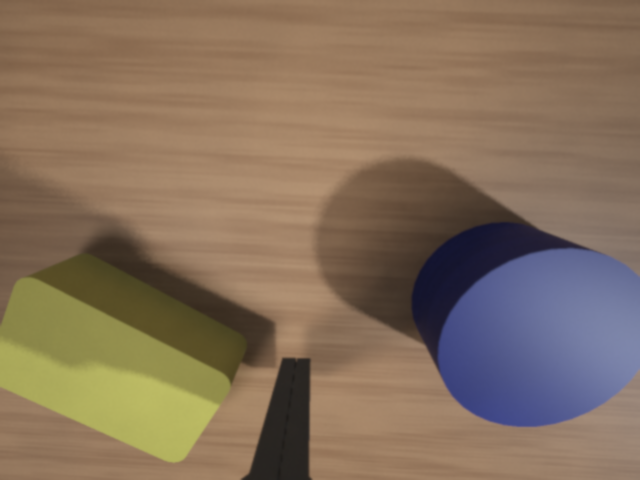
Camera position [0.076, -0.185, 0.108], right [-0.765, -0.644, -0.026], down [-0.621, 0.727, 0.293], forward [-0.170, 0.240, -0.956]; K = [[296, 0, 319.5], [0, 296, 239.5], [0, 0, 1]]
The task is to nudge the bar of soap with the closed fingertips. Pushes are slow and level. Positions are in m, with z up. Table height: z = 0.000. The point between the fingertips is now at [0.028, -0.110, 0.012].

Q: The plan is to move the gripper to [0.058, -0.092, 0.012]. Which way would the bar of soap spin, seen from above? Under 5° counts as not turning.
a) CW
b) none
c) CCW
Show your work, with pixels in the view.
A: The push goes from [296, 382] to [208, 370].
In the view, it goes mostly left.
The center of mass is at [128, 358].
The push's line passes through the center of mass.
Pushing left, through the center of mass, slides it with almost no turn.
Answer: b
